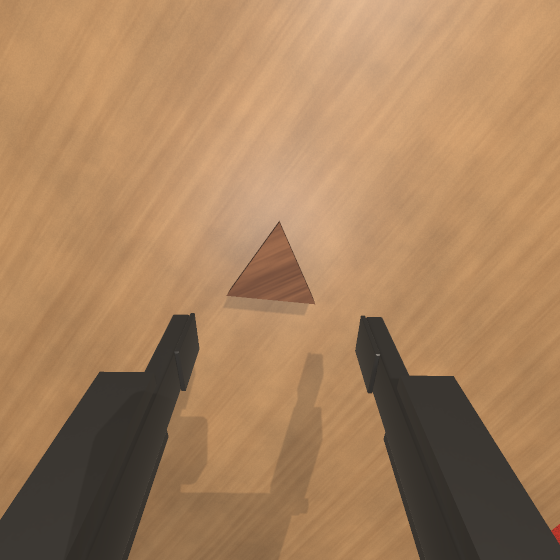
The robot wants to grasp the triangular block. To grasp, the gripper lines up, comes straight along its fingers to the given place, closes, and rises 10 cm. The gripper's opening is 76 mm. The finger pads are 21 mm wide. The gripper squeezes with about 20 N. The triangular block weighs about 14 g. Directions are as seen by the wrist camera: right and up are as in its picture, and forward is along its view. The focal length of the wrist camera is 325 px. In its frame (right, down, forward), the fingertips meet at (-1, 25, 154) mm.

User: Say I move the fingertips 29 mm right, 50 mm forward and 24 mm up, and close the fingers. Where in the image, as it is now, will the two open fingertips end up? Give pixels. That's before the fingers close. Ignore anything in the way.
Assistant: (264, 280) and (385, 282)

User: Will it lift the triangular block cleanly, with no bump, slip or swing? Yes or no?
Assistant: No

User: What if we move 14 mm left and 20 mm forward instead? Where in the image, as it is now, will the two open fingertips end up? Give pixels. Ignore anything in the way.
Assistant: (180, 325) and (321, 327)

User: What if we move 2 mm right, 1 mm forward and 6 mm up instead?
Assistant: (201, 318) and (360, 320)

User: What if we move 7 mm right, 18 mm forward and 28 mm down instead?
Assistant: (219, 378) and (363, 380)
